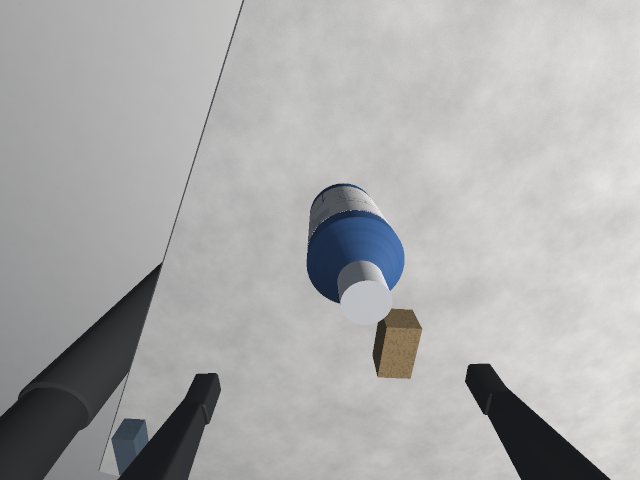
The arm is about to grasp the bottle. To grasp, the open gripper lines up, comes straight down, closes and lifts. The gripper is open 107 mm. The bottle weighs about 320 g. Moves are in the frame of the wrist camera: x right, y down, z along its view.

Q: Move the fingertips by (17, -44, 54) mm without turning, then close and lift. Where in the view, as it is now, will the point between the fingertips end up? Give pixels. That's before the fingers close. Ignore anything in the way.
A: (363, 265)

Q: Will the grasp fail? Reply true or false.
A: false

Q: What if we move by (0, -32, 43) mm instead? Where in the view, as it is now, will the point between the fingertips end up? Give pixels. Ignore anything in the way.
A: (337, 288)

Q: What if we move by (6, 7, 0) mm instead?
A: (356, 392)

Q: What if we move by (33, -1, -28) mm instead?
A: (444, 410)

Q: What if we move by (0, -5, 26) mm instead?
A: (339, 344)

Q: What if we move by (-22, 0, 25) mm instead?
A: (296, 355)

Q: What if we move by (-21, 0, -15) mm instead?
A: (292, 395)

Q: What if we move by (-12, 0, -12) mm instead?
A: (315, 391)
